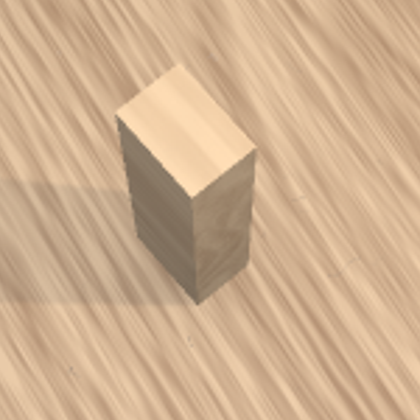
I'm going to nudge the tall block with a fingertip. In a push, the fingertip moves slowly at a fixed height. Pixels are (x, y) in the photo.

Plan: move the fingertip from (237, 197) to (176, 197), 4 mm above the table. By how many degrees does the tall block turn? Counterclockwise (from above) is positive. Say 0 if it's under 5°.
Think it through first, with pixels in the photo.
In the photo, it goes mostly left.
The center of mass is at (189, 197). Projected to the push's height, it's at (192, 247).
The push's line passes above the center of mass.
Pushing left, above the center of mass, turns it counterclockwise.
Answer: 16
